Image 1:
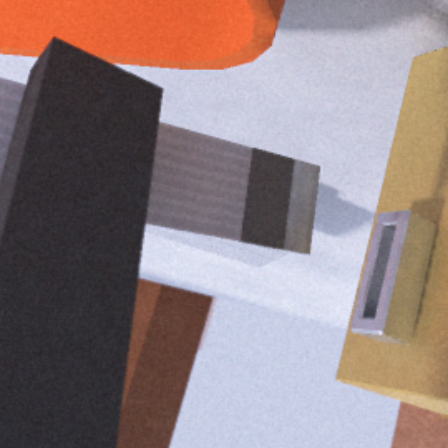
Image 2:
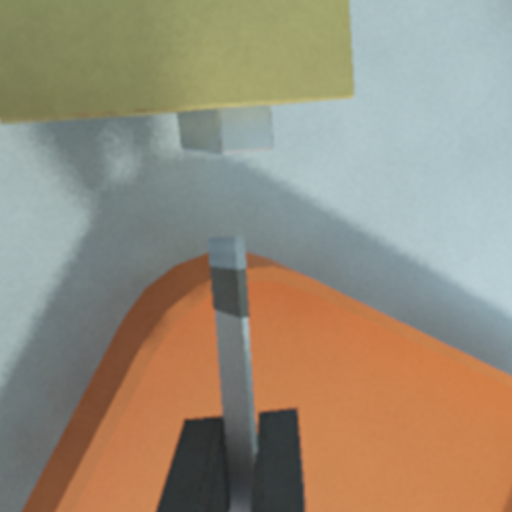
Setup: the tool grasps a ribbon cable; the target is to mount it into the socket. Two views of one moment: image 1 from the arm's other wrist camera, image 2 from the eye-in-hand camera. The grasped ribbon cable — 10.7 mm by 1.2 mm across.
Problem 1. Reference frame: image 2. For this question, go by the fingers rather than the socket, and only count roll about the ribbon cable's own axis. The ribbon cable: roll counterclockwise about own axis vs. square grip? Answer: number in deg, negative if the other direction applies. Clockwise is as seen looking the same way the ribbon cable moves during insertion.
-26
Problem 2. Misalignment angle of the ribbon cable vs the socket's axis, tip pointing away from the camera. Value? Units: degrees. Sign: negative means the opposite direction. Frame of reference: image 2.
+11
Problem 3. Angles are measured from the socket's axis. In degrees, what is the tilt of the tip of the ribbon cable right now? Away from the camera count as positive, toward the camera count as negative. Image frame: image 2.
+11°
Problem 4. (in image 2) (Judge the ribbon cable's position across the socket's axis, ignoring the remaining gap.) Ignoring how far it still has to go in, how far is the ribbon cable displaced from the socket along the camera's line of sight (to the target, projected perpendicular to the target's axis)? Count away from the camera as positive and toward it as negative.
+3.6 mm
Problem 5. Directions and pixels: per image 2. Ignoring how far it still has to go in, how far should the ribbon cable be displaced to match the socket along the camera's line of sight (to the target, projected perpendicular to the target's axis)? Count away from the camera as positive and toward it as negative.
-3.6 mm
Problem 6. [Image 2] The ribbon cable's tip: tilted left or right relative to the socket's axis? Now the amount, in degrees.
2 deg right
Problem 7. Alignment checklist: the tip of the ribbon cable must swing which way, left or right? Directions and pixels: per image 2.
left
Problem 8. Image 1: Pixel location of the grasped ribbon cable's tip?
[312, 210]
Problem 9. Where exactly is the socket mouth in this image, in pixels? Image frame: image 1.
[378, 269]
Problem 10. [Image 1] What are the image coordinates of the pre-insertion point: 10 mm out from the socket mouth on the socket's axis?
[315, 243]
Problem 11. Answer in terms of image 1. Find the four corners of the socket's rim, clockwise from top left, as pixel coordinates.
[382, 224], [395, 223], [373, 317], [360, 316]
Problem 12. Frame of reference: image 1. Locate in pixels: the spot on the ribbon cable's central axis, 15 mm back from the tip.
[207, 185]
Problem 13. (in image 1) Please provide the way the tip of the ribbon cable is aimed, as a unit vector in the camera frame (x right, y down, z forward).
[0.78, 0.21, 0.59]
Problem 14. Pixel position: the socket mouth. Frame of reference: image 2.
[224, 150]
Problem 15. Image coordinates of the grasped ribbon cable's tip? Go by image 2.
[224, 236]
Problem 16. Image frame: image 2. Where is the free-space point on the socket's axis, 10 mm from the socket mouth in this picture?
[232, 230]
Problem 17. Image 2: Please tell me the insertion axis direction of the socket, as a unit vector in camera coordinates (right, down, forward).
[-0.07, -0.98, -0.18]
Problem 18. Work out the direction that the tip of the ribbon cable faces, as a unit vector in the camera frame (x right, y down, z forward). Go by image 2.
[-0.08, -1.00, 0.02]
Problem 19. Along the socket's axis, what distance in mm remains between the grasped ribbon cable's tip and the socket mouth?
11.5 mm
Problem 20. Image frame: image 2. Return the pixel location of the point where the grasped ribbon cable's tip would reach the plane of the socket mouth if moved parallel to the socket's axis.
[215, 149]
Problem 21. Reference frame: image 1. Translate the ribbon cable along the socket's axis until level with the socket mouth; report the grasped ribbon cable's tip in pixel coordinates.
[383, 241]
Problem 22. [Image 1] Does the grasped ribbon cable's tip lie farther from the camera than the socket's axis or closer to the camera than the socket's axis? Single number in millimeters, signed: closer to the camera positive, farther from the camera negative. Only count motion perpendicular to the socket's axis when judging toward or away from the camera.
-1.2
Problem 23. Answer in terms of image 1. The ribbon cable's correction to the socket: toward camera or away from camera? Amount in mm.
Toward camera, 1.2 mm.
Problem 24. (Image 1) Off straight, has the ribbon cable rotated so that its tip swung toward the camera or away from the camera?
Away from the camera
